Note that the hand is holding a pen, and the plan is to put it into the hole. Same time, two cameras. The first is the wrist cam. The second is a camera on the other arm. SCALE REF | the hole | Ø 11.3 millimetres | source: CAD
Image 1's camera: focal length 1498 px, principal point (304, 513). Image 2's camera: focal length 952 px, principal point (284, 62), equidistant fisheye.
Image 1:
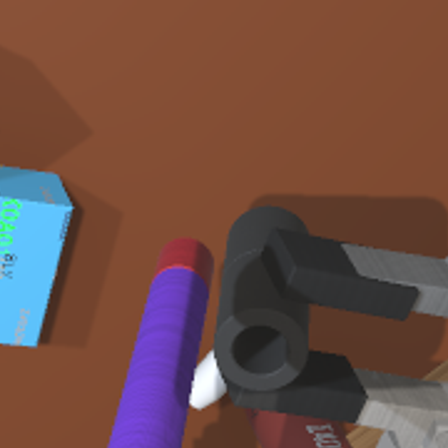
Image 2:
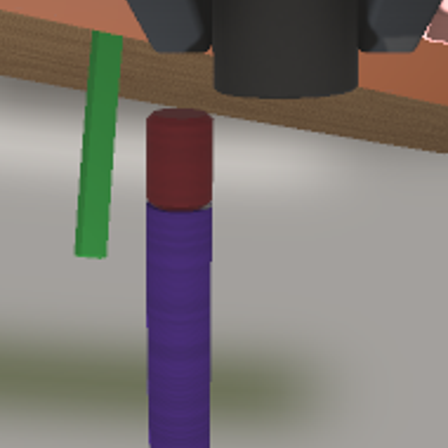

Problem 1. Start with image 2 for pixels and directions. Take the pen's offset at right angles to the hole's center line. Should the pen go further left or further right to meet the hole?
right
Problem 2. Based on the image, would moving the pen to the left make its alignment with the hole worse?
Yes
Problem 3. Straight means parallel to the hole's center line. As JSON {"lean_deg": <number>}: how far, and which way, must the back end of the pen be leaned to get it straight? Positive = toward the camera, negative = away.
{"lean_deg": 1.7}
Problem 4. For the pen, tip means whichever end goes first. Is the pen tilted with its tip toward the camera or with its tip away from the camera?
It's tilted 1.7° with its tip toward the camera.
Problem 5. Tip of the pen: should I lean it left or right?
Left.
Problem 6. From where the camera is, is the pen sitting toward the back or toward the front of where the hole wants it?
back
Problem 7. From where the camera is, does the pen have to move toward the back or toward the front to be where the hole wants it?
front
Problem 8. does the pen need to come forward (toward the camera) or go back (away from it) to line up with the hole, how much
forward, 21.7 mm
